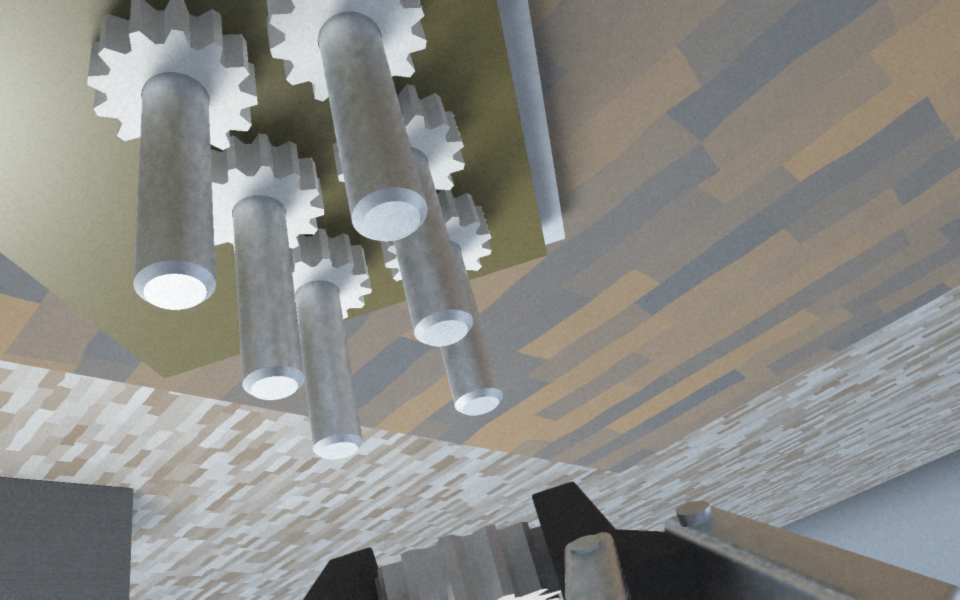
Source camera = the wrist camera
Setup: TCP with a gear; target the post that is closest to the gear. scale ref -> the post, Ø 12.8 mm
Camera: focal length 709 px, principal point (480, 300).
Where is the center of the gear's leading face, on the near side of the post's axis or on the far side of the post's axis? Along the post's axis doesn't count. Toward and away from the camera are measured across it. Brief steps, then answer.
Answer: Leading end at (459, 555), post at (445, 333)
Gap along the axis ≈ 42.8 mm
Pushed straight on, it lands at (416, 361)
Its miss has a component of 20.5 px to the far side
Scale that way ≈ 2.41 px/mm
Offset = 20.5 / 2.41 = 8.5 mm
Answer: Far side

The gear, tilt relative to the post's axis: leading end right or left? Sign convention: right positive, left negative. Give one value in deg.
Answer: -2

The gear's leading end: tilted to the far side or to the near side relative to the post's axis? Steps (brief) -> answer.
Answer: If it were straight, the gear would be seen about 75° from end-on
It's seen about 77° from end-on
Its rear end leans 77 - 75 = 2° to the far side, so its leading end points to the near side
Answer: Near side

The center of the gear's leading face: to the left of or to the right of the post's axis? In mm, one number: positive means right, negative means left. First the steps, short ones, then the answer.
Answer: Leading end at (459, 555), post at (445, 333)
Gap along the axis ≈ 42.8 mm
Pushed straight on, it lands at (416, 361)
Its miss has a component of 34.6 px left
Scale that way ≈ 4.66 px/mm
Offset = 34.6 / 4.66 = 7.4 mm
Answer: -7.4

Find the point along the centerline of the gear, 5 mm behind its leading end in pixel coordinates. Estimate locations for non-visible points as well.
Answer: (466, 583)

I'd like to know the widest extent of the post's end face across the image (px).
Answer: 46

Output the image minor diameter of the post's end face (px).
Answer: 24

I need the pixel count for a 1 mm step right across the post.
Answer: 4.8

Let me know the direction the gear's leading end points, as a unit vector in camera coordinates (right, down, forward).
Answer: [-0.27, -0.81, 0.52]

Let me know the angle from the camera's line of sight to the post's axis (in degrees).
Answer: 58

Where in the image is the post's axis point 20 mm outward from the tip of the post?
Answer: (467, 417)
